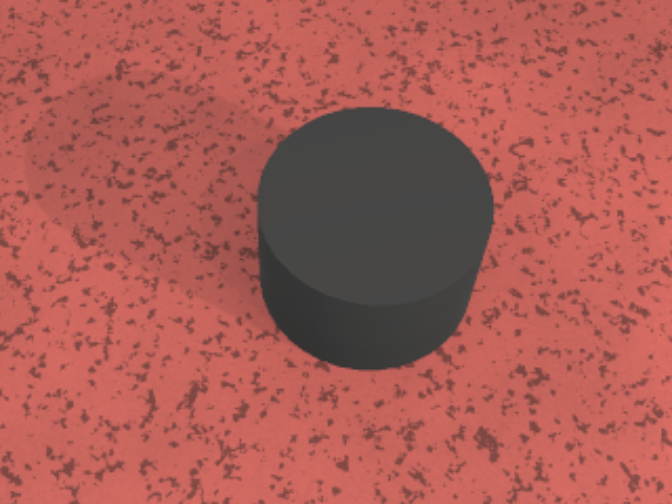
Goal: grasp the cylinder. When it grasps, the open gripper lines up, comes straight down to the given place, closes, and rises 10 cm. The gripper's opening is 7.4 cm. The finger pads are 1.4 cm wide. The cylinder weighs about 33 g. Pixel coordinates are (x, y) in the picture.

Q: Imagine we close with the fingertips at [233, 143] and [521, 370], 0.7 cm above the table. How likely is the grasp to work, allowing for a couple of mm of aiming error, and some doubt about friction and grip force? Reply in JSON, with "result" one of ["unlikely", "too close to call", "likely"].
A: {"result": "likely"}
